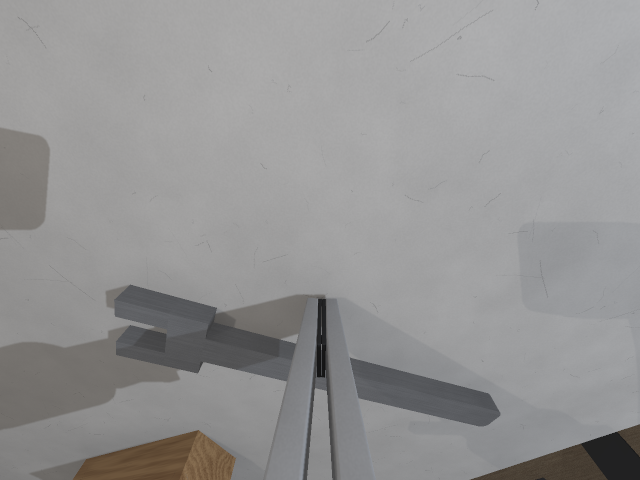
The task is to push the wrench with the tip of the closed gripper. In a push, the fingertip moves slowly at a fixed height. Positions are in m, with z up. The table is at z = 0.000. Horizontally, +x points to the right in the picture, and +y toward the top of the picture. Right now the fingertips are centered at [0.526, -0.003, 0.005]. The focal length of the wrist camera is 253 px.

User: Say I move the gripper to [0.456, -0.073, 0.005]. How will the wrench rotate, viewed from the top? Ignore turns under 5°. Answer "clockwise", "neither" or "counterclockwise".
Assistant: counterclockwise

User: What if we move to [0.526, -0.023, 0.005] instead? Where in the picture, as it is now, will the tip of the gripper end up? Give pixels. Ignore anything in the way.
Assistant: [320, 341]
